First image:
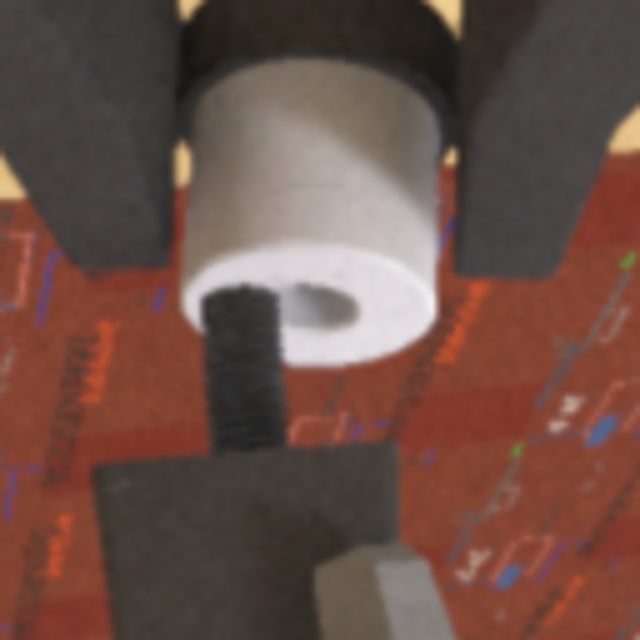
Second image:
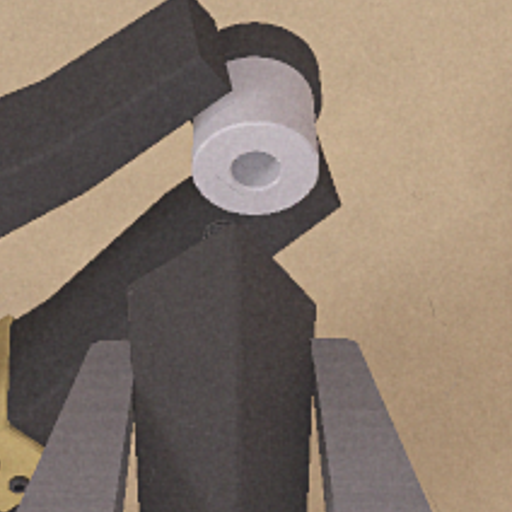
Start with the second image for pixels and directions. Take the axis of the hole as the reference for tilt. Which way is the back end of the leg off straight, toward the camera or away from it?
Toward the camera, by 8°.

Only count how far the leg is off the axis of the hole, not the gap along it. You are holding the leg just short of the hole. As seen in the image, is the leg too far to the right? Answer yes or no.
No

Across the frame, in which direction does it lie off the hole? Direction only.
left

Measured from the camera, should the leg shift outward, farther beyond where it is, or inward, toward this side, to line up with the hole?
Inward

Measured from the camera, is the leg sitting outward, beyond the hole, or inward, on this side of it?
Outward

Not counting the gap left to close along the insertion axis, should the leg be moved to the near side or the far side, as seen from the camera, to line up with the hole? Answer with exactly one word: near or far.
near
